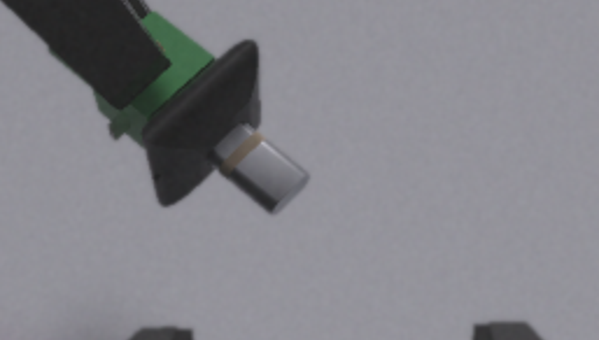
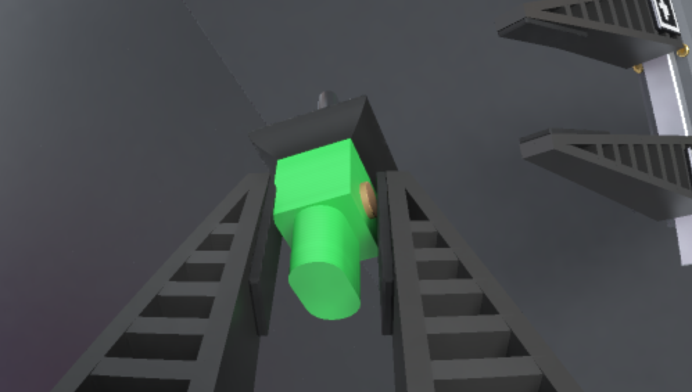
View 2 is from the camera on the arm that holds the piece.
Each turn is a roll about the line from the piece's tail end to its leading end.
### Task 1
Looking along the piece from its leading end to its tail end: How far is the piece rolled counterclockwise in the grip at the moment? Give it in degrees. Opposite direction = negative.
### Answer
-20
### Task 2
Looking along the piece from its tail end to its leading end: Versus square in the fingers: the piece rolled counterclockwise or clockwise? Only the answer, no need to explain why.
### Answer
Counterclockwise
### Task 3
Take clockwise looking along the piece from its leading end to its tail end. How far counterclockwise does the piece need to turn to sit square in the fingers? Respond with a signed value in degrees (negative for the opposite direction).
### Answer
20
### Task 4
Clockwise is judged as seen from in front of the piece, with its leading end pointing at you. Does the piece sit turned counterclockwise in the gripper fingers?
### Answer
No
